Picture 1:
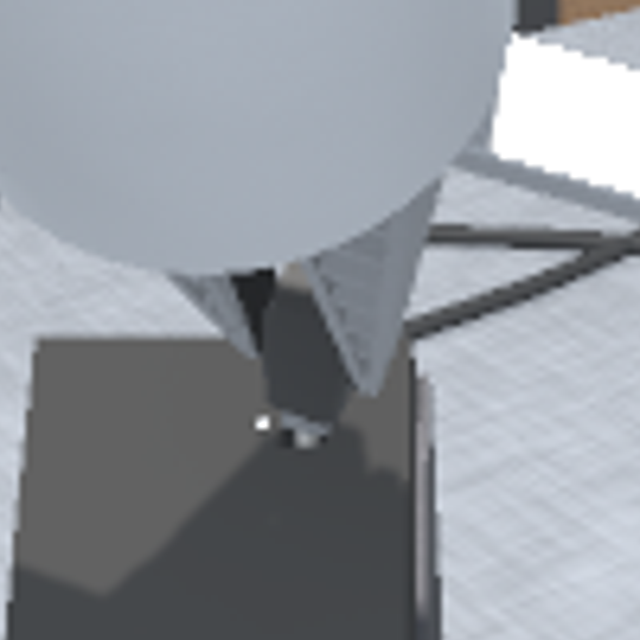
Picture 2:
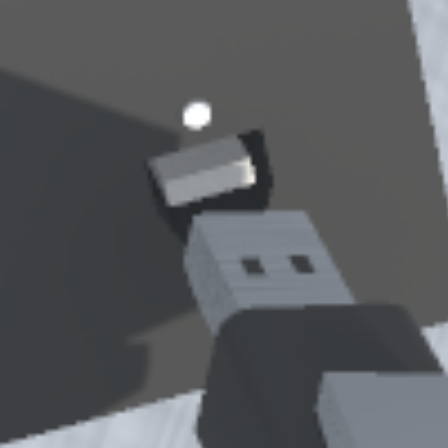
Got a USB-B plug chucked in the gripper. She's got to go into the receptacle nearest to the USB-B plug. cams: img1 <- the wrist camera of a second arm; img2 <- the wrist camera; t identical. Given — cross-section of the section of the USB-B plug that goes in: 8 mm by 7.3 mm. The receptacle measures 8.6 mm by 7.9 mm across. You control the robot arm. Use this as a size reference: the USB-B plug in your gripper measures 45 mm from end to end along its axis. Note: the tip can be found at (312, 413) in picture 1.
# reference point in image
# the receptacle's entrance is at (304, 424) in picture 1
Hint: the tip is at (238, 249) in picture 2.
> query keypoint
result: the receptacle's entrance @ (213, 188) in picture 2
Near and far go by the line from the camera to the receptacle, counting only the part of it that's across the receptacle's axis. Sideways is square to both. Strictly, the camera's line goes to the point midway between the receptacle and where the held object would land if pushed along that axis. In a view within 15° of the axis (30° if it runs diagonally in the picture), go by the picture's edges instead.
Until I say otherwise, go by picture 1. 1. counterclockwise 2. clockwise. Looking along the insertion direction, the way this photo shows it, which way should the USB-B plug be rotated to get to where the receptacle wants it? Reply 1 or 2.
1
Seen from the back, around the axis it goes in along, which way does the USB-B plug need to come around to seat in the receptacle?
Counterclockwise
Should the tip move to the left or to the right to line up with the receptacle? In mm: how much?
Left, 1.8 mm
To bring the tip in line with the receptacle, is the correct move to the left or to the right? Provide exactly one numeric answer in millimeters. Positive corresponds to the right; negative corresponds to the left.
-1.8
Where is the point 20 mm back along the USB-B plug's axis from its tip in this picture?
(314, 359)
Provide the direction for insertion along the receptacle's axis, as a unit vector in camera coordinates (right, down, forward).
[-0.06, 0.53, 0.85]
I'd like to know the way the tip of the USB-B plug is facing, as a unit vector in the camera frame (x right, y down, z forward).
[-0.19, 0.53, 0.83]
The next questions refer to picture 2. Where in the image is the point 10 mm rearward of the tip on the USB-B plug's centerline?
(289, 349)
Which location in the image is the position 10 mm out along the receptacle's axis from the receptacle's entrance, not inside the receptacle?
(257, 269)
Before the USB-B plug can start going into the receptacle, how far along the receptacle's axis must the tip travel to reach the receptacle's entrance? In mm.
4.9 mm
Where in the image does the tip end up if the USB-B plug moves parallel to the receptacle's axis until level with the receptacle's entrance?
(217, 210)
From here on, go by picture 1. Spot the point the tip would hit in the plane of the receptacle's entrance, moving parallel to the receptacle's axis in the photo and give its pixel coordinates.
(315, 425)
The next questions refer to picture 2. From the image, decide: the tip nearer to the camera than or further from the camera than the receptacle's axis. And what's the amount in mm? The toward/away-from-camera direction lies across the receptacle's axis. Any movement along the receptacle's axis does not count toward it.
Further, 1.9 mm
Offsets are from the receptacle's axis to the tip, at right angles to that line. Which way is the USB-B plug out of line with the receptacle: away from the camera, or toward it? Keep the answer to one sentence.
It is out of line away from the camera.
